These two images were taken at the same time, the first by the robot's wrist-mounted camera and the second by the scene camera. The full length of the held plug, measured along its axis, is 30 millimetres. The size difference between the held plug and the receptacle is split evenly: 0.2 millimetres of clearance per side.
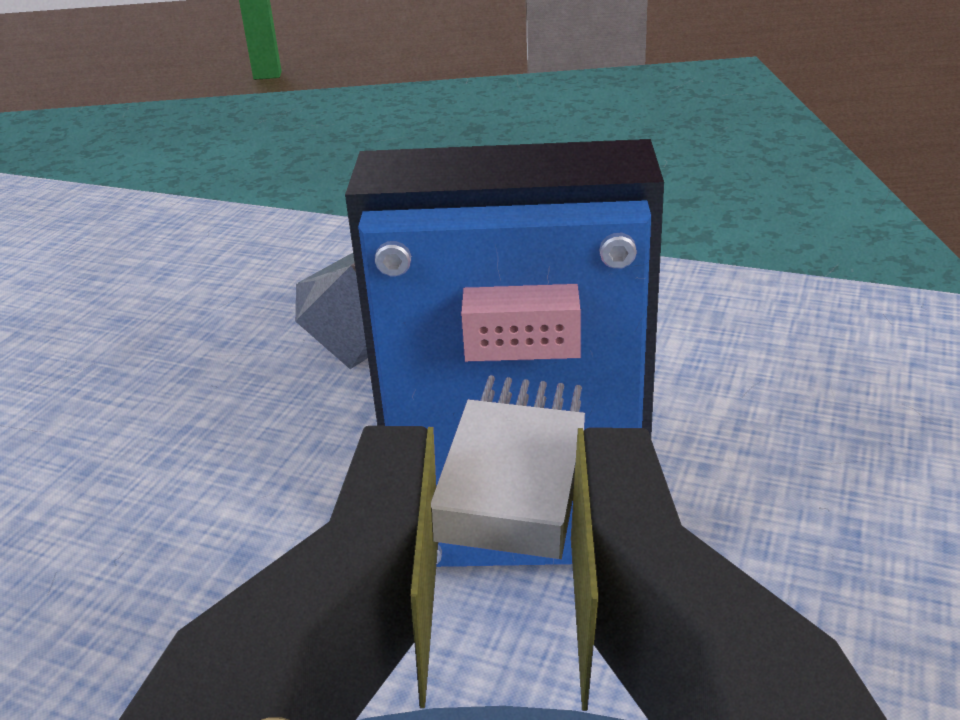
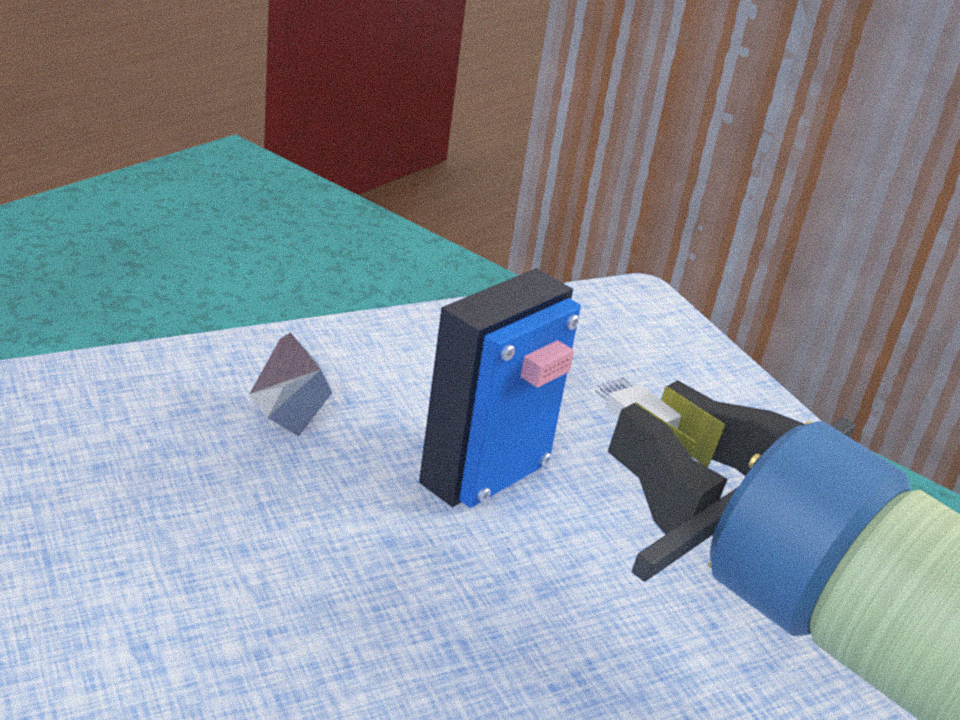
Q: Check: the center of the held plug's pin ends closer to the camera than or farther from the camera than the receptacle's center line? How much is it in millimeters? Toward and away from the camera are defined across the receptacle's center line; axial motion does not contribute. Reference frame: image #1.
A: 5.6 mm closer

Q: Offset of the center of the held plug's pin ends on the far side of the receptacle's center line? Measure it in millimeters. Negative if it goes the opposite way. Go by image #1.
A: -5.6

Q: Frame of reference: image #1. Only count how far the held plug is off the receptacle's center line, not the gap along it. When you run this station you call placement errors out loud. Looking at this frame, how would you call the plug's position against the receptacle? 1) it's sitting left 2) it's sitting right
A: 2

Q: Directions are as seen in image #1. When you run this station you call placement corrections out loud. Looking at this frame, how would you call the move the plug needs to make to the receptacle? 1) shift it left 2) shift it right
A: 1

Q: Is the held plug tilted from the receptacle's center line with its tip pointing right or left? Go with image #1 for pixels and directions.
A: right

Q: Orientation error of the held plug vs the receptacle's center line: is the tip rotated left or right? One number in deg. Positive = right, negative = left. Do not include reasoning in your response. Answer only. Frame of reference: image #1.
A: 10

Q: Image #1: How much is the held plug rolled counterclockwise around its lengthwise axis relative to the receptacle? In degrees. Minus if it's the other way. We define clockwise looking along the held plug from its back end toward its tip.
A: -3

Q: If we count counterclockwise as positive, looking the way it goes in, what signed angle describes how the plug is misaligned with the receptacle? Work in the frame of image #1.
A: -3°

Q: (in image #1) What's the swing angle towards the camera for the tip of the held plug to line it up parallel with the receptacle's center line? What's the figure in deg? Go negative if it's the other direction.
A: 0
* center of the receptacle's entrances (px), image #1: x=521, y=336
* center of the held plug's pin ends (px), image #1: x=534, y=390
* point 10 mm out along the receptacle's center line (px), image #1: x=522, y=369
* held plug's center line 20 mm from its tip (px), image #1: x=510, y=479
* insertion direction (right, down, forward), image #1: [0.03, -0.55, 0.83]
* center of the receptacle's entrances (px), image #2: x=556, y=368
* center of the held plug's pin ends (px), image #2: x=609, y=384
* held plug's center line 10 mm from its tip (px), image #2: x=626, y=398
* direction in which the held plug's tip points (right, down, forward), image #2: [-0.58, -0.51, 0.64]
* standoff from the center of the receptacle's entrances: 23.8 mm
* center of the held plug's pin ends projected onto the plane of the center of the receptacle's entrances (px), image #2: x=561, y=355
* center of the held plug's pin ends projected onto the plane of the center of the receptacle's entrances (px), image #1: x=531, y=307

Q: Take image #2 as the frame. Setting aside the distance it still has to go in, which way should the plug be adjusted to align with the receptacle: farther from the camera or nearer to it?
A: Farther
